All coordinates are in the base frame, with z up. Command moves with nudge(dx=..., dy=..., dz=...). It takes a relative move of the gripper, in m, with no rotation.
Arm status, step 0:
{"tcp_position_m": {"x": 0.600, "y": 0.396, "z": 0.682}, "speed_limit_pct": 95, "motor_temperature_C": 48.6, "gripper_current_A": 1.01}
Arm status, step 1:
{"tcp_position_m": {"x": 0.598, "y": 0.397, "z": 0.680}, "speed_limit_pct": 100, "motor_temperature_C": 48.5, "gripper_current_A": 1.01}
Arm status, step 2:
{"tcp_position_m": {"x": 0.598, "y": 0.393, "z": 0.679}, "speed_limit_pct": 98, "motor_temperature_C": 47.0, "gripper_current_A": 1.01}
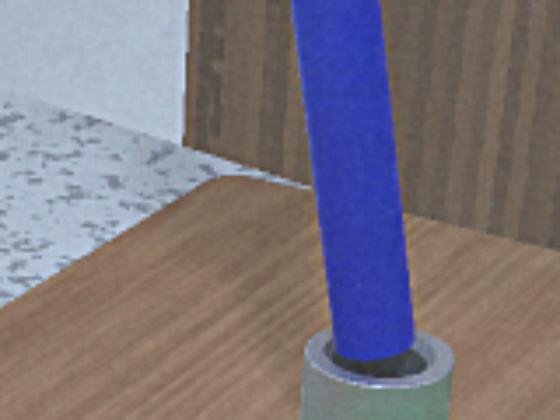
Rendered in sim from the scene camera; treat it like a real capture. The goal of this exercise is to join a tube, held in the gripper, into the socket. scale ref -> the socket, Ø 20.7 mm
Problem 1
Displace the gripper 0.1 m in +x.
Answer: nudge(dx=0.100, dy=0.000, dz=0.000)
